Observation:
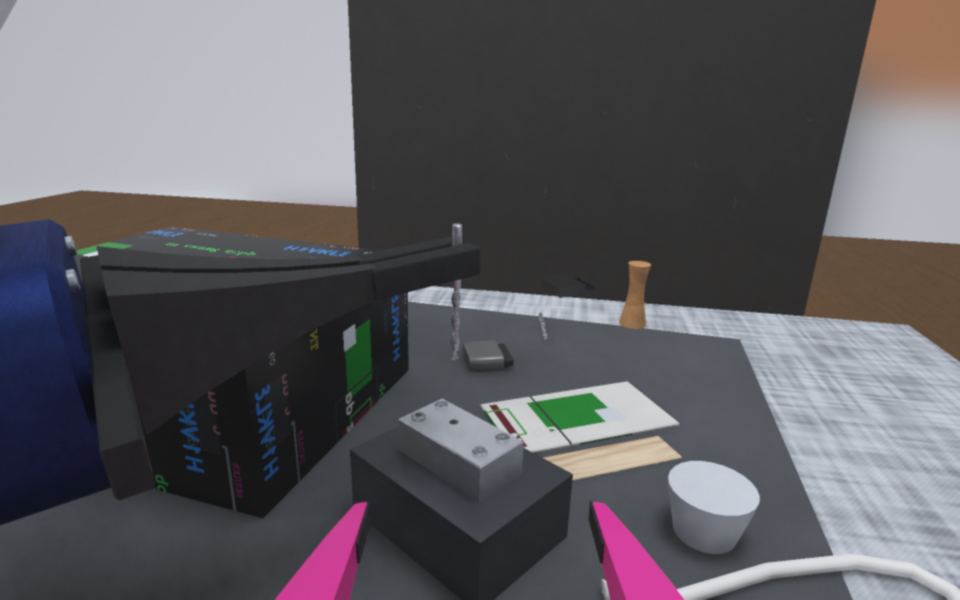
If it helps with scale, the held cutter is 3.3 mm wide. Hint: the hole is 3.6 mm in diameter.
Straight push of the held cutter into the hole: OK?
Yes. It's lined up and straight, so guide it straight in.
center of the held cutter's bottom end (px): (454, 358)
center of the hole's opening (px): (453, 422)
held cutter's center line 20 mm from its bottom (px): (455, 307)
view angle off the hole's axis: 58°
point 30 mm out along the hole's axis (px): (454, 350)
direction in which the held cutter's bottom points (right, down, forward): [-0.03, 0.94, 0.34]
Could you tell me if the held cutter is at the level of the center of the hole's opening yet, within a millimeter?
no
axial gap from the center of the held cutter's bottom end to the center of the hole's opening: 26.5 mm
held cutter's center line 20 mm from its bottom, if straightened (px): (455, 307)
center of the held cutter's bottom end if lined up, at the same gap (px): (454, 358)
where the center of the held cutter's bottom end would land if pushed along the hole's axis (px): (453, 422)
